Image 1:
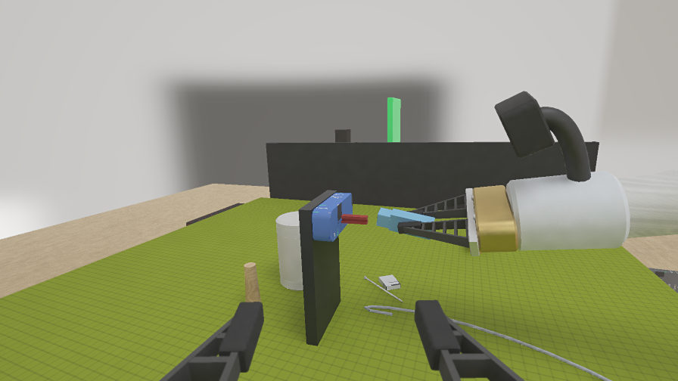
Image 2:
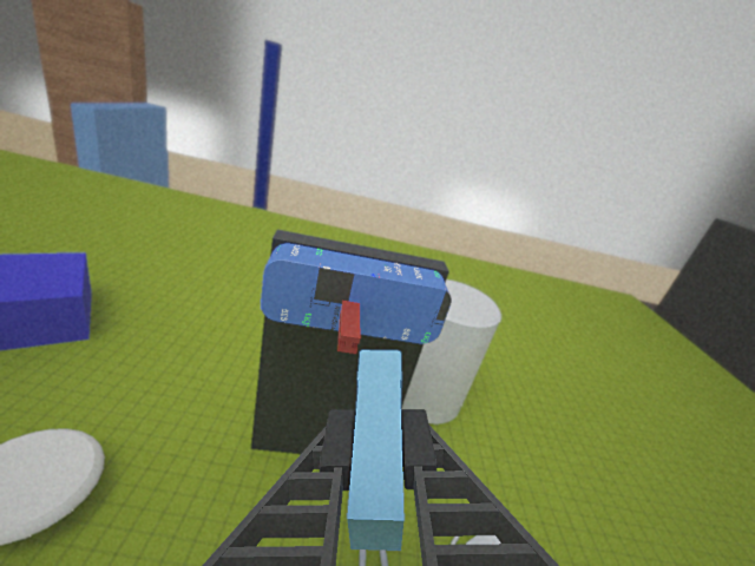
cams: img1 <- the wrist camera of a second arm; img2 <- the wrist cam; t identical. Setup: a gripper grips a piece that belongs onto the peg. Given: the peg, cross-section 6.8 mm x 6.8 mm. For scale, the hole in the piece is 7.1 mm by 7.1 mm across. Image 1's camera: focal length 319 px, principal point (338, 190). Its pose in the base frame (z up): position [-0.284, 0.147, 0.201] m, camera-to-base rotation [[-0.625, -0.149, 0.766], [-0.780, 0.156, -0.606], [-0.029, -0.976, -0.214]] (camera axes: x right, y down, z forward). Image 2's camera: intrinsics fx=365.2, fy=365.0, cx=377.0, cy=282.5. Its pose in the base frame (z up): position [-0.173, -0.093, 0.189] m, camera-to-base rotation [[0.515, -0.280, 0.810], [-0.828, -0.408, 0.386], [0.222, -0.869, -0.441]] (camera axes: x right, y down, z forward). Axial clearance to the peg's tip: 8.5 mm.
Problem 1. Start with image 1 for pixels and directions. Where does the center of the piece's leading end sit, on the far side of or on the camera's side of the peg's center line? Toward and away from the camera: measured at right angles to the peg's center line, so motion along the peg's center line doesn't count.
far side
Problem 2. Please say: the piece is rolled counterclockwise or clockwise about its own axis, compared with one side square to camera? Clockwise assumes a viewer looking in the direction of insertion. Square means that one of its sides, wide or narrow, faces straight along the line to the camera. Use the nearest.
counterclockwise
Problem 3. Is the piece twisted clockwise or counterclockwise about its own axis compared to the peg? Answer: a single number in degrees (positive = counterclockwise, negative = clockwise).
+13
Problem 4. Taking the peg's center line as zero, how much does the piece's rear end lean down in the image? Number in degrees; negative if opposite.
+10
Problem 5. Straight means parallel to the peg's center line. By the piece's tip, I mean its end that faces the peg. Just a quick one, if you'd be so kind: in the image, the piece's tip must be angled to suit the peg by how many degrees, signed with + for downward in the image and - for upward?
+10°
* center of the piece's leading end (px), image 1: (378, 216)
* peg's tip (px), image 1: (367, 220)
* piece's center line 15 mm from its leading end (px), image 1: (394, 220)
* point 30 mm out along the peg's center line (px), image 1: (400, 221)
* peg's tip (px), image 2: (348, 344)
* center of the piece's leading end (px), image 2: (380, 363)
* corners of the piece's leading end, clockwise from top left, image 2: (359, 349), (400, 350), (399, 377), (361, 376)
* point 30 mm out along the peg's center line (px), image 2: (346, 411)
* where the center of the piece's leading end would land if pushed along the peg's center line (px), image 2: (378, 347)
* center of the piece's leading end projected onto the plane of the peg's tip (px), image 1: (369, 216)
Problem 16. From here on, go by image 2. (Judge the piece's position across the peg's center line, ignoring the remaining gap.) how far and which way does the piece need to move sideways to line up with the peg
10.5 mm left
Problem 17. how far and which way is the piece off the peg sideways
10.5 mm right
